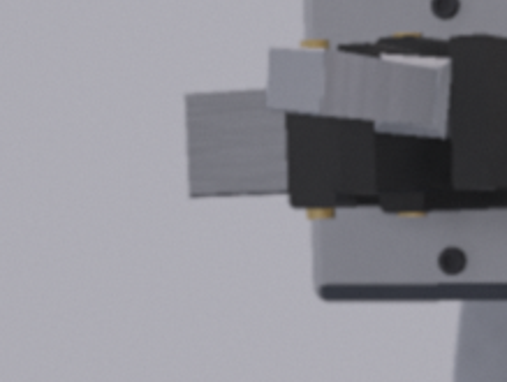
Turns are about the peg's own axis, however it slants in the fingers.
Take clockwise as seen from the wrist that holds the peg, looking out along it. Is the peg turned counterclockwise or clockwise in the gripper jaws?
Counterclockwise
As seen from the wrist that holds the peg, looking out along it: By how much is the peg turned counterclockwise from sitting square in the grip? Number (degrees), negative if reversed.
+7
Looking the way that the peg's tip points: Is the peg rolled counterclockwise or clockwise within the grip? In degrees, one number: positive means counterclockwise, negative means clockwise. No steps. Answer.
+7
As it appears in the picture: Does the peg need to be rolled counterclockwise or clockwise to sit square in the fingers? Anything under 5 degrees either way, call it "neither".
Counterclockwise
